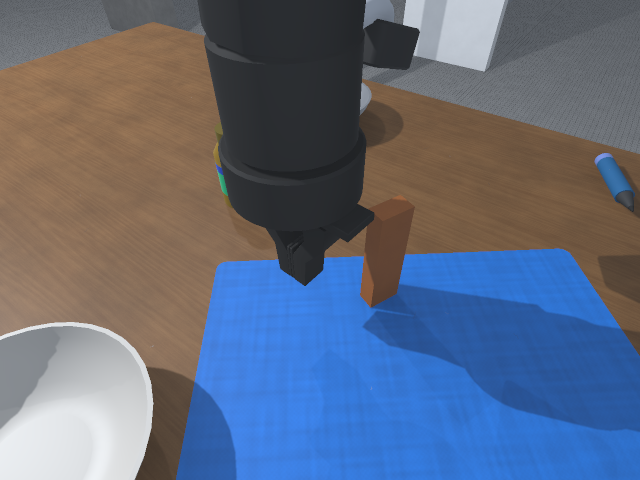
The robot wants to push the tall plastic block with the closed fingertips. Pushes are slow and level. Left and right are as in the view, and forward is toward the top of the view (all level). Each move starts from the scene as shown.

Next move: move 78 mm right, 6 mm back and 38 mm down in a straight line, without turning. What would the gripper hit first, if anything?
The tall plastic block

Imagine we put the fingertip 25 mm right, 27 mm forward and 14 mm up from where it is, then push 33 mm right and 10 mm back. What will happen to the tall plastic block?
It starts to tip over.
